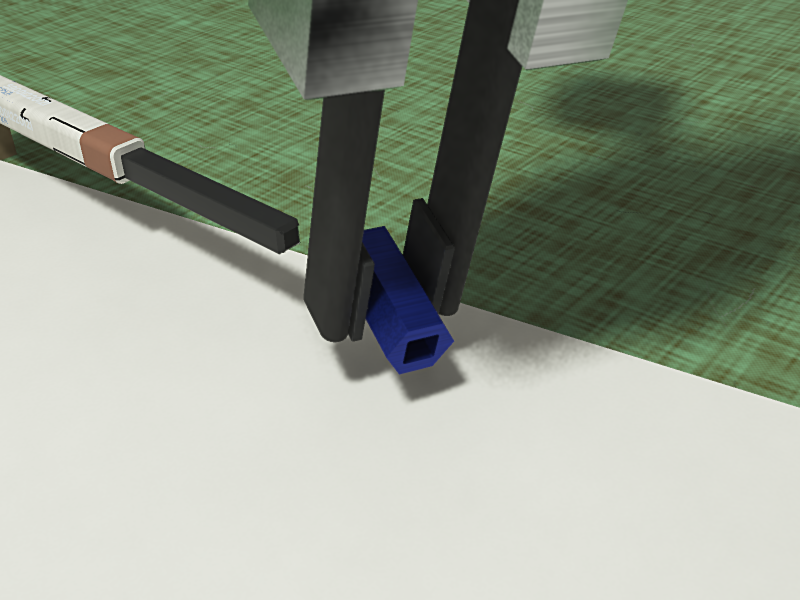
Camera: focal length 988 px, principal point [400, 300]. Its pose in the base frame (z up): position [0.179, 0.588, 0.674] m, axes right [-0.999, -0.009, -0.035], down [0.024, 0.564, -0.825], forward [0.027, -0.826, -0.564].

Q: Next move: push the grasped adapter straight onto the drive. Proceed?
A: No. Swing the grasped adapter's back end 26.7 degrees up in the image and 7.7 degrees farther from the camera, pivoting on its leading end. Move the grasped adapter 4.2 mm down in the image and 4.7 mm closer to the camera. Then guide it straight on.
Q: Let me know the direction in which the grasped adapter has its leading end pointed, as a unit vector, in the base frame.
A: [0.40, -0.88, 0.25]
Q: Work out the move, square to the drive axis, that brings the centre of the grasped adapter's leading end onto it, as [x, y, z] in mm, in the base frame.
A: [4.2, 4.7, 0.0]
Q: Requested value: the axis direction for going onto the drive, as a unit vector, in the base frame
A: [0.75, -0.67, 0.00]
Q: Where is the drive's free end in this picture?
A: [291, 238]
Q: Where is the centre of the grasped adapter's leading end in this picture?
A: [364, 250]
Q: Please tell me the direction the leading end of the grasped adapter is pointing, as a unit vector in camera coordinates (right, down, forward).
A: [-0.40, -0.70, 0.59]
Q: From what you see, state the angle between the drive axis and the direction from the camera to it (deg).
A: 48.0 degrees
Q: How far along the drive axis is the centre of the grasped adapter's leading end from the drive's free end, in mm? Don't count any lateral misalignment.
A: 15.6 mm
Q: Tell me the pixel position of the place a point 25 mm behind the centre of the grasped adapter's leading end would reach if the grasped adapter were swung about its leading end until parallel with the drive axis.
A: [457, 292]
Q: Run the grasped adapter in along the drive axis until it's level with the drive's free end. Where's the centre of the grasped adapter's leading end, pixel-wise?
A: [313, 226]
